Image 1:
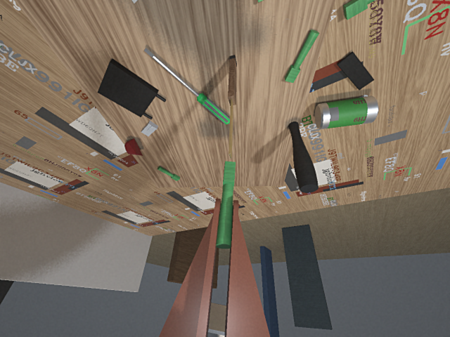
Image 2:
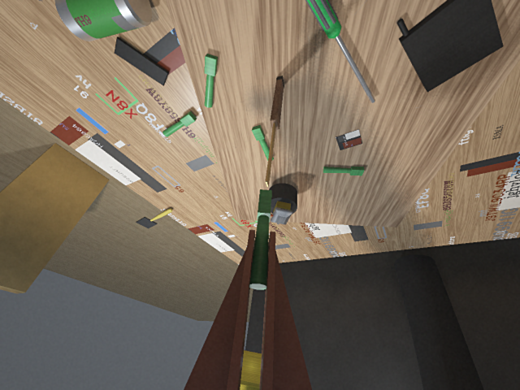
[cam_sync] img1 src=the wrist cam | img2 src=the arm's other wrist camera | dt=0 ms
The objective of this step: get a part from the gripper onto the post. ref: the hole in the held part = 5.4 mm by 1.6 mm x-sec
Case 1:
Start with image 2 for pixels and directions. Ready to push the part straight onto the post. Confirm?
Not yet. Swing the part's back end 2 deg to the left, pivoting on its leading end. Turn it 16 deg anticlockwise, as seen from its back end. Then slide it straight on.
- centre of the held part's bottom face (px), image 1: x=229, y=166
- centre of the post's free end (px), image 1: x=230, y=156
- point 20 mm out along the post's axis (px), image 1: x=229, y=180
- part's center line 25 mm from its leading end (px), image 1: x=227, y=199
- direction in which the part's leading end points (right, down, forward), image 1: [0.08, -0.79, 0.61]
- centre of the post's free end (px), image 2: x=266, y=184
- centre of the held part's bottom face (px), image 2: x=265, y=195
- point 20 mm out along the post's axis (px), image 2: x=263, y=211
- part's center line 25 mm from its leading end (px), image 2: x=262, y=233
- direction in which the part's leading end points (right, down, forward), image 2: [0.08, -0.79, 0.61]
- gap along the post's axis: 9 mm
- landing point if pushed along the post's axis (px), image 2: x=266, y=184
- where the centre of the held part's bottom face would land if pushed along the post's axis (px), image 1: x=230, y=156

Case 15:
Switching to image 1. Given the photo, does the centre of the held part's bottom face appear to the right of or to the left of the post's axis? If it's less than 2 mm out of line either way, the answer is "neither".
neither
